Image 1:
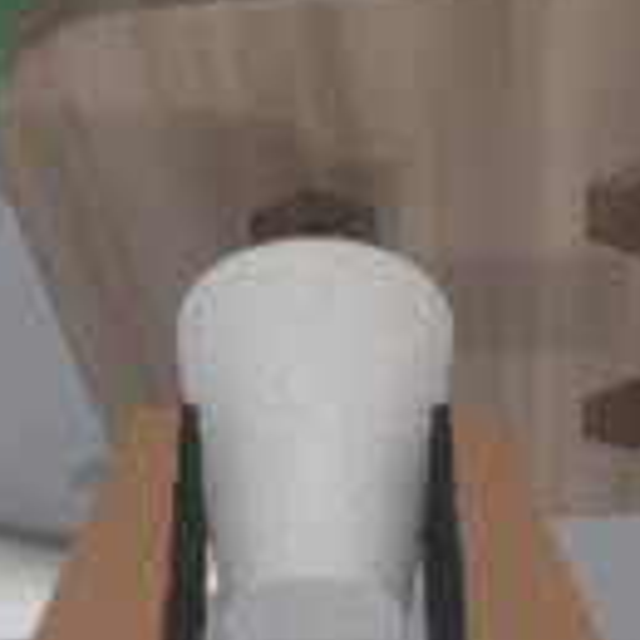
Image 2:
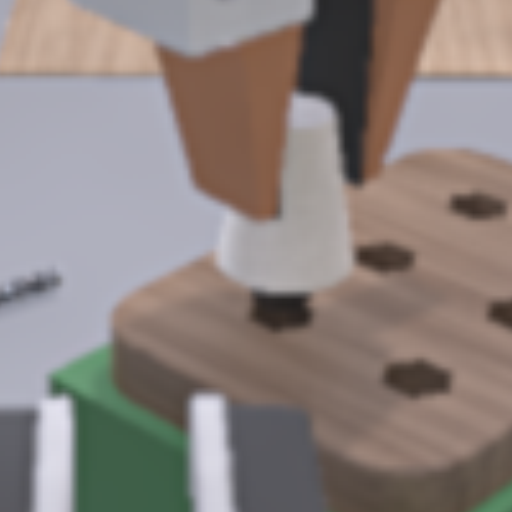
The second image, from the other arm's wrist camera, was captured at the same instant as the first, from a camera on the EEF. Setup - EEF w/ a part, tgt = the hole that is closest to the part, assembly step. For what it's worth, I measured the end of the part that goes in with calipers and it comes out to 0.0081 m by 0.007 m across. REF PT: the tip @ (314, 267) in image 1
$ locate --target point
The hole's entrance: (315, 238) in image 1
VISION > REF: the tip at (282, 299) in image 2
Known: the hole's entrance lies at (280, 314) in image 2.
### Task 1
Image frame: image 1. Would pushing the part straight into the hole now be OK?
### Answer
Not yet. Twist the part 7° counterclockwise, as seen from its rear end. Then guide it straight in.
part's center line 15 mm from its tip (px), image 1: (314, 458)
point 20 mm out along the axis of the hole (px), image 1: (315, 494)
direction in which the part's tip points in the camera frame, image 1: [0.01, -0.81, 0.59]
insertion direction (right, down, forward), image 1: [0.01, -0.81, 0.59]
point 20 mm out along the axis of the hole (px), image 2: (288, 174)
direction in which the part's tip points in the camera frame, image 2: [0.03, 0.83, 0.56]
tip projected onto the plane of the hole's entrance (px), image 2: (281, 315)
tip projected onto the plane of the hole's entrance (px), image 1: (314, 240)
